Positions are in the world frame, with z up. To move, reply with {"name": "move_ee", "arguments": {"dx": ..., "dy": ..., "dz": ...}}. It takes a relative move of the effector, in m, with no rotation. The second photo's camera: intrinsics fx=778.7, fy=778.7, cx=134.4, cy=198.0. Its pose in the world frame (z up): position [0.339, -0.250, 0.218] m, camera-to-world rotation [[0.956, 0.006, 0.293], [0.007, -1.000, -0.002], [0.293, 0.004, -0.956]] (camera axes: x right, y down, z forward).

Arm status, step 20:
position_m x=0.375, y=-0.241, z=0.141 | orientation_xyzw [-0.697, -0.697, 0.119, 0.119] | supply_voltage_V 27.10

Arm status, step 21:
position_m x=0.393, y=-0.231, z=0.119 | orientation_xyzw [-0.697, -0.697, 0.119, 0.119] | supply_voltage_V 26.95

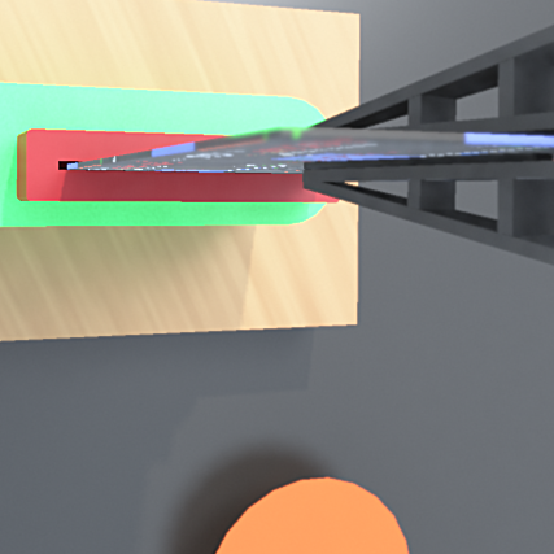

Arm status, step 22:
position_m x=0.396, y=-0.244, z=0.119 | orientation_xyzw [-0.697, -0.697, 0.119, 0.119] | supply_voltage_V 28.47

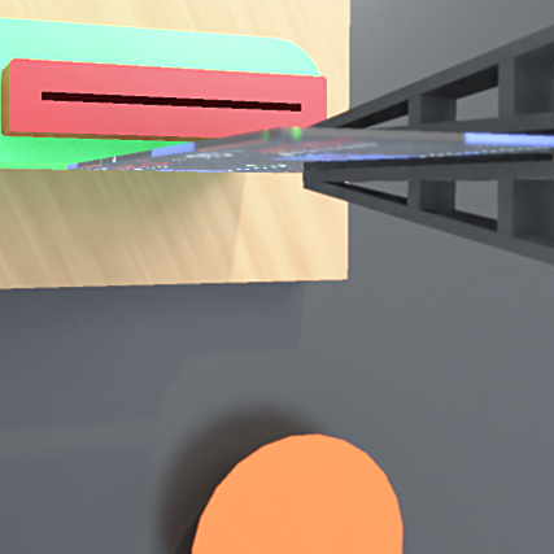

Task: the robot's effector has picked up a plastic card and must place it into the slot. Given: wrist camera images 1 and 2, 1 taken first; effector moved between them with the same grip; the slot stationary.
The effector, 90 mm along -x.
{"name": "move_ee", "arguments": {"dx": -0.090, "dy": 0.000, "dz": 0.000}}

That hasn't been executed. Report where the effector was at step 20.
x=0.375, y=-0.241, z=0.141
